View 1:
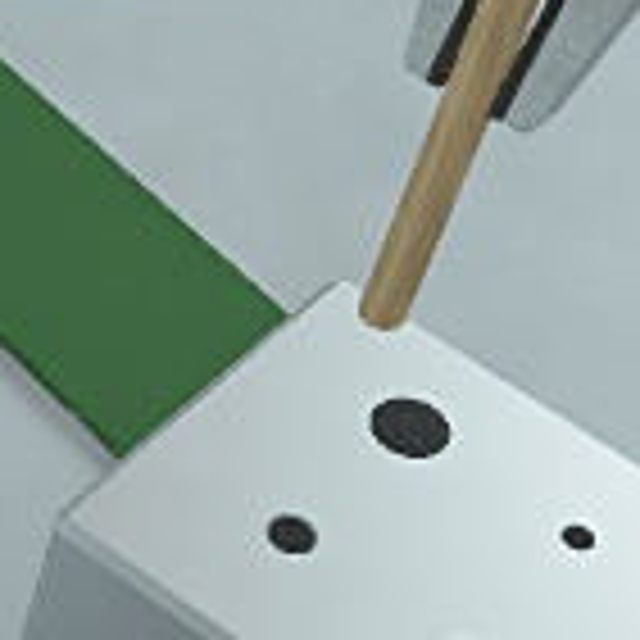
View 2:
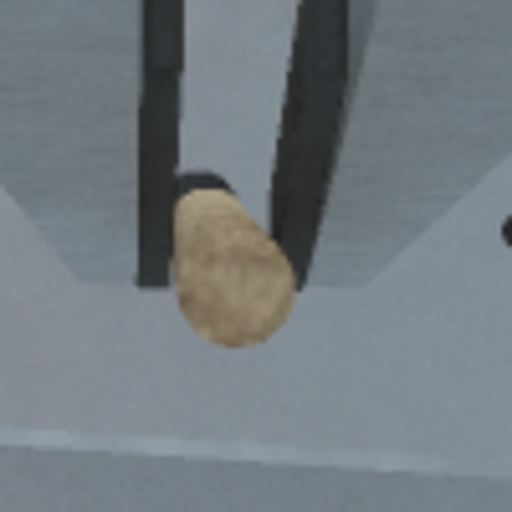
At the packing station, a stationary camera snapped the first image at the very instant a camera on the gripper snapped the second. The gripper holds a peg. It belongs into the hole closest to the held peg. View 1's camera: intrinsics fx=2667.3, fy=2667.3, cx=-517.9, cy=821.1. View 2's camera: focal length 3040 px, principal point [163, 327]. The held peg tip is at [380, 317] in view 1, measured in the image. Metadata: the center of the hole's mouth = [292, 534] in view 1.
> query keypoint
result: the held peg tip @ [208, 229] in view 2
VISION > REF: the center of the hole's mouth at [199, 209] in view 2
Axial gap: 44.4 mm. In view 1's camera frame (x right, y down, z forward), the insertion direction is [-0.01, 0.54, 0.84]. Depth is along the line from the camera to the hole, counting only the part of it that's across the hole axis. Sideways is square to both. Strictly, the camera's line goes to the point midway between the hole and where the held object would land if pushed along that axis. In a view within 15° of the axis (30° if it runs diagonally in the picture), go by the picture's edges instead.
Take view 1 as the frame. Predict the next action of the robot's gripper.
It's lined up and straight, so push it straight in.
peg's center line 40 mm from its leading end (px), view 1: [477, 79]
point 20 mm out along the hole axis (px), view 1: [329, 442]
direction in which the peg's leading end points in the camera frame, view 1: [-0.01, 0.54, 0.84]
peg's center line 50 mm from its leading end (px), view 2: [226, 267]
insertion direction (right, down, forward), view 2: [-0.01, -0.08, 1.00]
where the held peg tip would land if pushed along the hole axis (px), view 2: [197, 207]
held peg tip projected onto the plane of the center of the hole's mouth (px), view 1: [291, 532]
